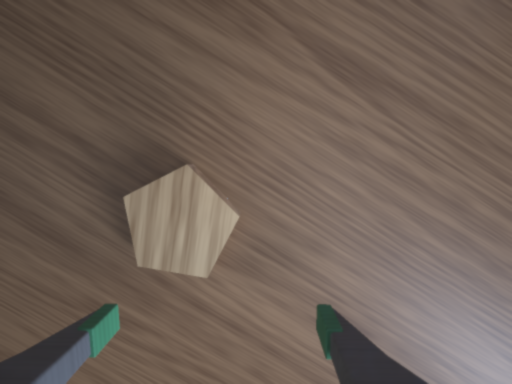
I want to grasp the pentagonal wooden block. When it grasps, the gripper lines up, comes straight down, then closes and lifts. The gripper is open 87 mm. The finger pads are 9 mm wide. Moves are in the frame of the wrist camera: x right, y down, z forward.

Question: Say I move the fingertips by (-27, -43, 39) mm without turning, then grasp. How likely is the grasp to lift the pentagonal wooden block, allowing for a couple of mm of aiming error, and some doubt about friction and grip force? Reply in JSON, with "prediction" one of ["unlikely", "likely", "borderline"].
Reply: {"prediction": "likely"}
